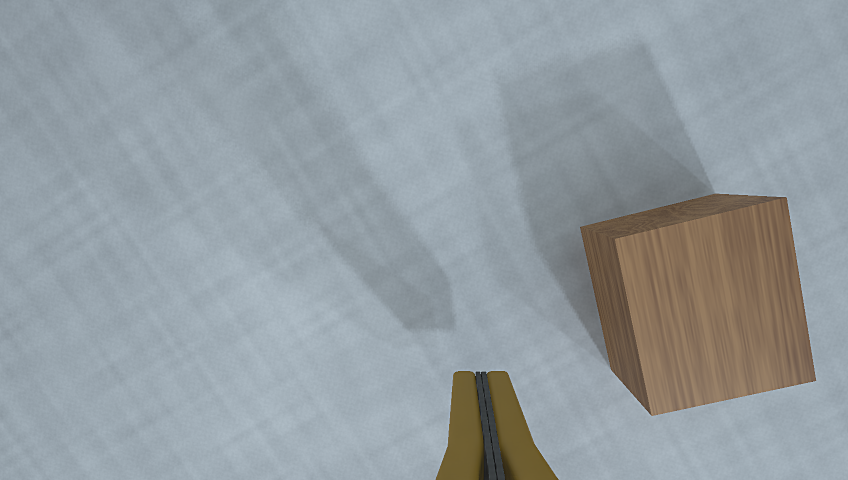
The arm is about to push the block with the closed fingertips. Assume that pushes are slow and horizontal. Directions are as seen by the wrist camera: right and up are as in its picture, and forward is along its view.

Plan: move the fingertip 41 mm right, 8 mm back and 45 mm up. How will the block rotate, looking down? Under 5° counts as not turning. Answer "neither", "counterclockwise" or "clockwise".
clockwise

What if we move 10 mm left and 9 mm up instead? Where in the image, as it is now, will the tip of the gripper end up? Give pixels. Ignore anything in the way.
[446, 363]
